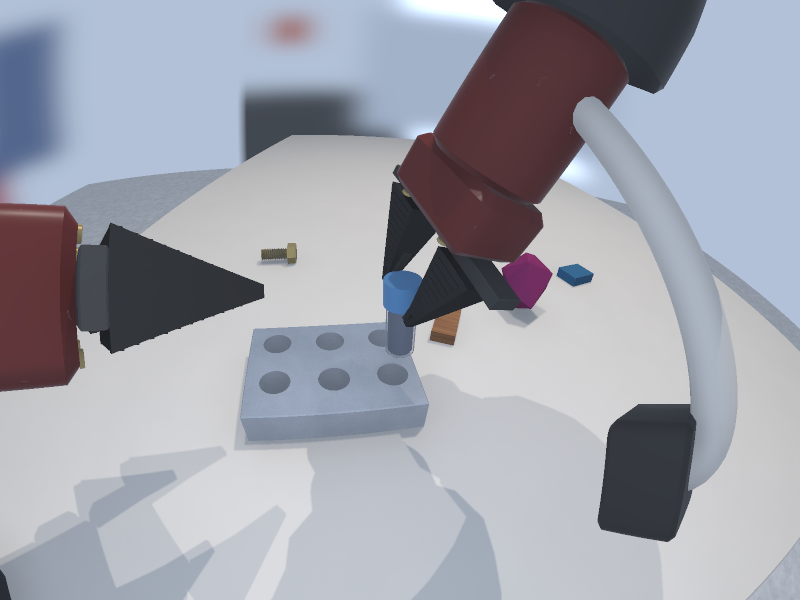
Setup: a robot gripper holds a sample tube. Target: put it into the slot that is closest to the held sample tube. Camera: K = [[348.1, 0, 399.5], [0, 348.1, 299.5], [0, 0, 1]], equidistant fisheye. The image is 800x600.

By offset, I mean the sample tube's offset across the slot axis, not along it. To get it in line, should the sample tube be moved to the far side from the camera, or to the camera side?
To the camera side, 7.1 mm.

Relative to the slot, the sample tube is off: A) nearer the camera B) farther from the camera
B

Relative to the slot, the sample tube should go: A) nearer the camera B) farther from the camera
A

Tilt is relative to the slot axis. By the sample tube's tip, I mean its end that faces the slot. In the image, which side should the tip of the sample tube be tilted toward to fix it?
Left

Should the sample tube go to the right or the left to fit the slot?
It should go to the left.
